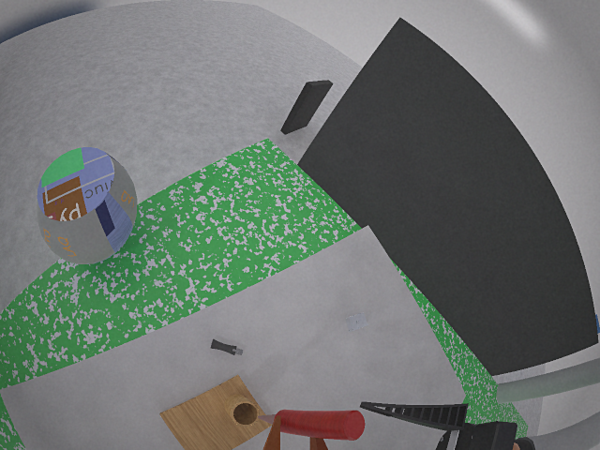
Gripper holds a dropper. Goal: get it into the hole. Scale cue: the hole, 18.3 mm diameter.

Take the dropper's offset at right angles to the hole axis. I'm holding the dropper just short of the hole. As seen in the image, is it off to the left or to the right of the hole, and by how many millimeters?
To the right, 10 mm
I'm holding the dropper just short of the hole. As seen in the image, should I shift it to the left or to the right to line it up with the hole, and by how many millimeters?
To the left, 10 mm
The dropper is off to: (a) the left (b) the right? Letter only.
b
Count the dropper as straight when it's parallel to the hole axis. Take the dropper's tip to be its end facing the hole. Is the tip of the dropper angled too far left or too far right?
Too far left
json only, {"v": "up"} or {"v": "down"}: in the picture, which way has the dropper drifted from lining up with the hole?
{"v": "down"}
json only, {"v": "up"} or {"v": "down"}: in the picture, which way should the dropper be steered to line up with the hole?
{"v": "up"}
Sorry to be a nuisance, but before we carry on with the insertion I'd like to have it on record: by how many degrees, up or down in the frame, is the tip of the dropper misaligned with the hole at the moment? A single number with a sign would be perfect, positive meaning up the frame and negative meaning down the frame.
-7°
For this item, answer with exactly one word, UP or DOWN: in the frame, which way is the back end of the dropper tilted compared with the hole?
UP
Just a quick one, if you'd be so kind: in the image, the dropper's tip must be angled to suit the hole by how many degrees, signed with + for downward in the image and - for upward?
-7°
